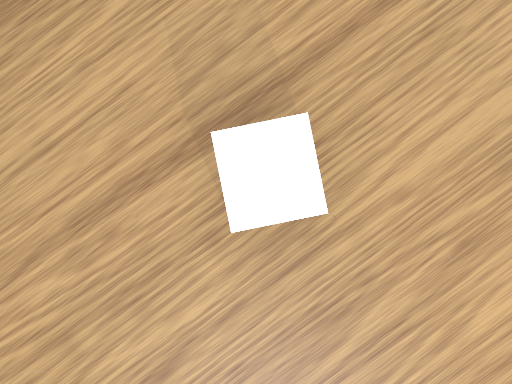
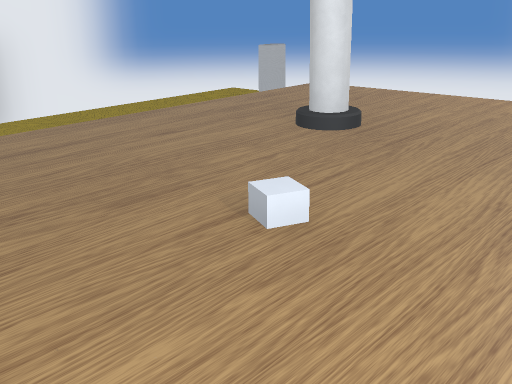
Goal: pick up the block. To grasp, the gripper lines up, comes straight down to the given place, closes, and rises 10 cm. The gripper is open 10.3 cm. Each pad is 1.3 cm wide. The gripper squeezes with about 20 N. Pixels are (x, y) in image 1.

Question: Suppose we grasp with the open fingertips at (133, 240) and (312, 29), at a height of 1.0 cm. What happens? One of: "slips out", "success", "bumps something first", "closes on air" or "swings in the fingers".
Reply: slips out
